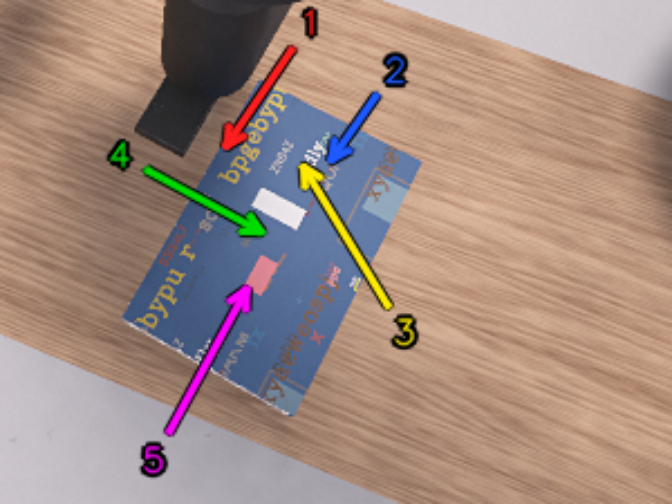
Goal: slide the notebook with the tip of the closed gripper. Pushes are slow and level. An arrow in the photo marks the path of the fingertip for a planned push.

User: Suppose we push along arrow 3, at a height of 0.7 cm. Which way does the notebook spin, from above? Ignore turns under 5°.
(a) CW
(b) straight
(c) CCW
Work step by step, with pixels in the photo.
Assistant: The push goes from (388, 306) to (303, 166).
In the photo, it goes mostly up.
The center of mass is at (273, 240).
The push's line passes right of the center of mass.
Pushing up, right of the center of mass, turns it counterclockwise.
Answer: c
